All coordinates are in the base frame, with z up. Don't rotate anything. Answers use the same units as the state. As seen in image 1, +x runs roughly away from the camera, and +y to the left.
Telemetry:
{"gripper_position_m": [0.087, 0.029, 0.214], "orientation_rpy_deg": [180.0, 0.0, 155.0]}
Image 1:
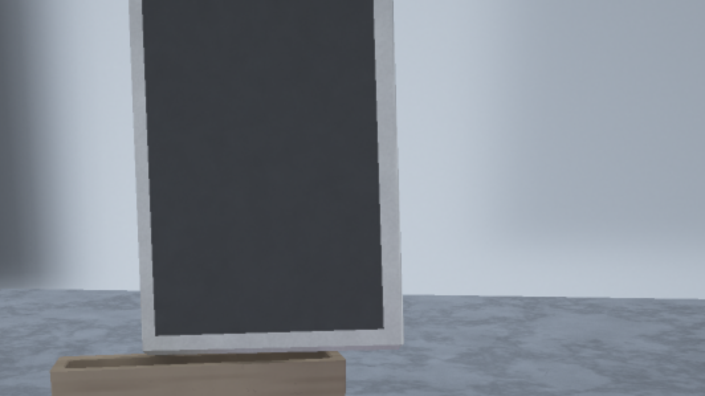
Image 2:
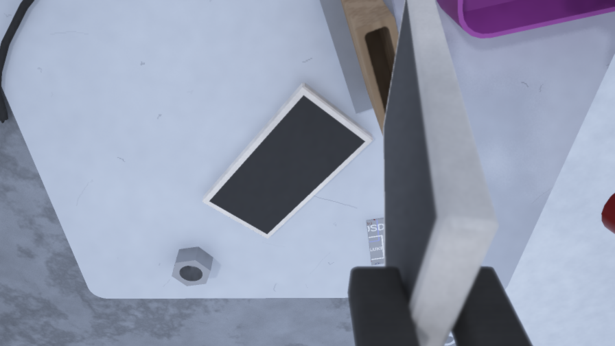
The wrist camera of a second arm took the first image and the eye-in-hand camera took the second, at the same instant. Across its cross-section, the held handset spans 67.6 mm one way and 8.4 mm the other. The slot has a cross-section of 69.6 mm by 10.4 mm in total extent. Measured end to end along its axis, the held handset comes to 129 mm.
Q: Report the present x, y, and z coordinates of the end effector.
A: [0.087, 0.029, 0.214]
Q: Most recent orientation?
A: [180.0, 0.0, 155.0]
